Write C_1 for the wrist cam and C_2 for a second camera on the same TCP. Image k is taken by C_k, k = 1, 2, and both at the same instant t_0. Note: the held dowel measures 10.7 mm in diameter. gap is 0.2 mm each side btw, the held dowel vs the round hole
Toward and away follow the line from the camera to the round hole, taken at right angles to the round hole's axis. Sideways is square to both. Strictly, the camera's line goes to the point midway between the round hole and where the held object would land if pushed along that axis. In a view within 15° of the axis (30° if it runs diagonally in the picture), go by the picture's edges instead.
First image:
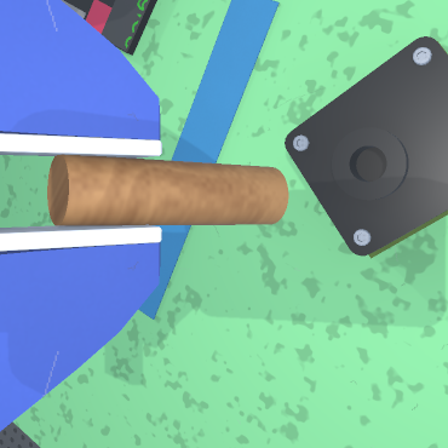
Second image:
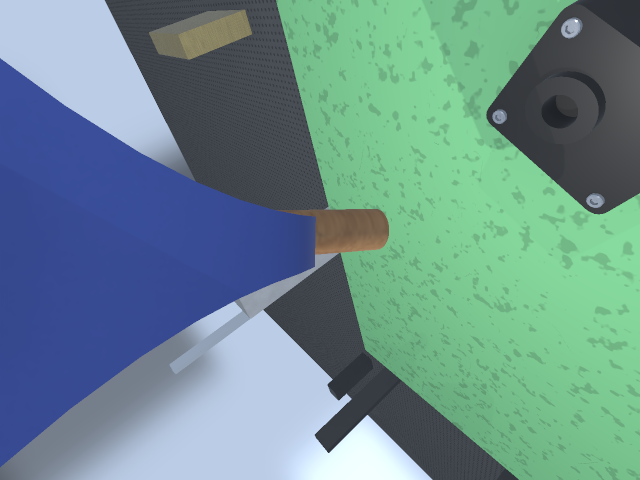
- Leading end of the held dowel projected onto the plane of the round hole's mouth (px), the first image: (360, 190)
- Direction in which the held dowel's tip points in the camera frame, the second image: [0.86, -0.05, 0.50]
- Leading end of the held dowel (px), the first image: (269, 195)

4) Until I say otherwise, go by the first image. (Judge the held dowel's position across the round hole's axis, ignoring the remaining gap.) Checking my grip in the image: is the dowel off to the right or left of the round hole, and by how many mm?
Left, 2 mm
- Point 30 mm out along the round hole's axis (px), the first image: (342, 160)
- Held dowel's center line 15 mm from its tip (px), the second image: (326, 231)
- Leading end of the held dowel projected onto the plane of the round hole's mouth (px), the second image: (532, 111)
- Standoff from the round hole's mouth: 75 mm
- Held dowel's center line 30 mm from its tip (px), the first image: (118, 191)

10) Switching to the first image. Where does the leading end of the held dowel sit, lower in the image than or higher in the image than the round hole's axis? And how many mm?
Lower, 8 mm

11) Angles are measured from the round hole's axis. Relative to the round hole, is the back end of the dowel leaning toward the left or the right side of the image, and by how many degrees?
Toward the left side, 30 degrees

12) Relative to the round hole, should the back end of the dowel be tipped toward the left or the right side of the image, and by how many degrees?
Toward the right side, 30 degrees

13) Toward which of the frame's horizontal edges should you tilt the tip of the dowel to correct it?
Toward the top edge
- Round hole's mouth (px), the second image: (559, 112)
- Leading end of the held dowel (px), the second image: (375, 229)
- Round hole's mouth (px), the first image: (367, 163)

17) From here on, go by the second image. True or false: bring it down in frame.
True

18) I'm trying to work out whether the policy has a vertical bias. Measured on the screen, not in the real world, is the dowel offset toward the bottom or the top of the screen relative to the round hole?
Top
